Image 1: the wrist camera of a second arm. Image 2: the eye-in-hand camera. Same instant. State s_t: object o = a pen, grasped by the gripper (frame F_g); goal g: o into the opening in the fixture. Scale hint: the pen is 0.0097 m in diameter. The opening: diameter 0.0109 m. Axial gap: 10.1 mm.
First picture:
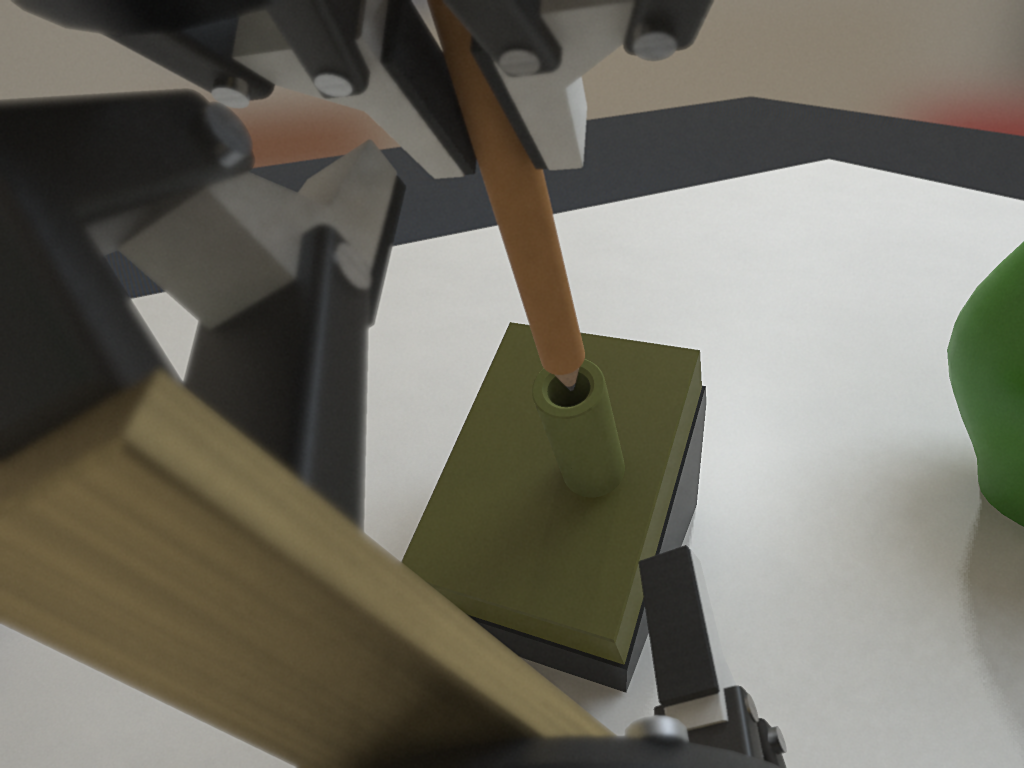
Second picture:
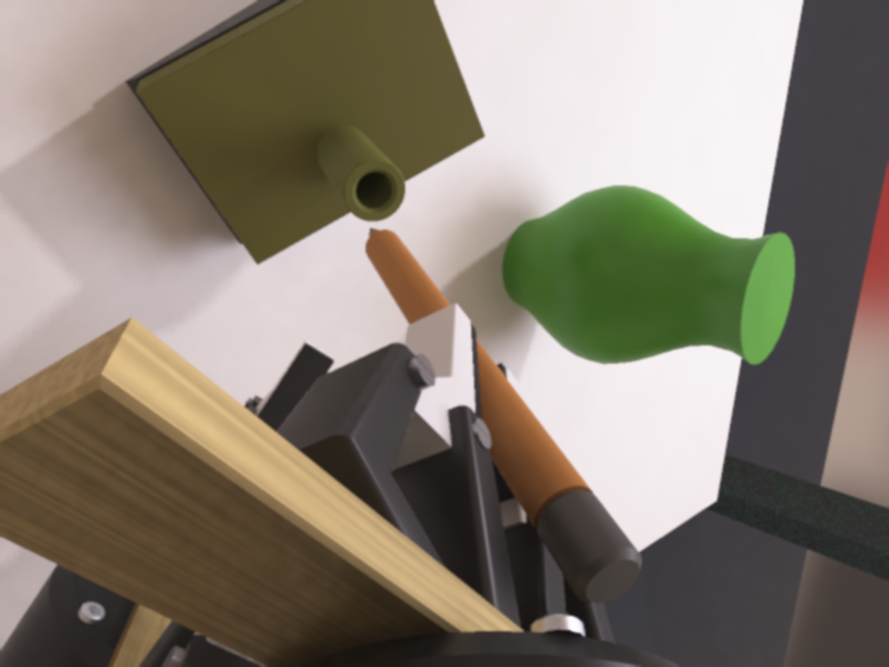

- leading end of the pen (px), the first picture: (571, 388)
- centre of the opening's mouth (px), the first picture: (567, 386)
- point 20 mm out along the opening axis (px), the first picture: (552, 336)
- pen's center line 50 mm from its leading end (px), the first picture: (528, 230)
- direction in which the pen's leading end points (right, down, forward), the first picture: [0.21, 0.56, 0.80]
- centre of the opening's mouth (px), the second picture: (375, 191)
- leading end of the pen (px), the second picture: (371, 229)
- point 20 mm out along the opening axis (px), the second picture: (394, 214)
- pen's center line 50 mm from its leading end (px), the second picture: (429, 314)
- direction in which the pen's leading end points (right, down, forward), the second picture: [-0.33, -0.49, 0.80]
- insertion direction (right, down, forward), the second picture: [-0.33, -0.48, 0.81]
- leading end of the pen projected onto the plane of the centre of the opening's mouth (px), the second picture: (362, 217)
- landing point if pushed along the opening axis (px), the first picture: (578, 412)
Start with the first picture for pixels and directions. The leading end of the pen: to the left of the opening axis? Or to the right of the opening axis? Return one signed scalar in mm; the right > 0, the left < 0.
0.7
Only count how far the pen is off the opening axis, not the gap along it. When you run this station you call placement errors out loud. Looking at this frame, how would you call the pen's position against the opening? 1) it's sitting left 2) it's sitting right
2
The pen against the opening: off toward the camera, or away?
toward the camera
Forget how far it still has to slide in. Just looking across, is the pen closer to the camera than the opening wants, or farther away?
closer
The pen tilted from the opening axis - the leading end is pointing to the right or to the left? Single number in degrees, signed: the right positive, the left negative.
-1
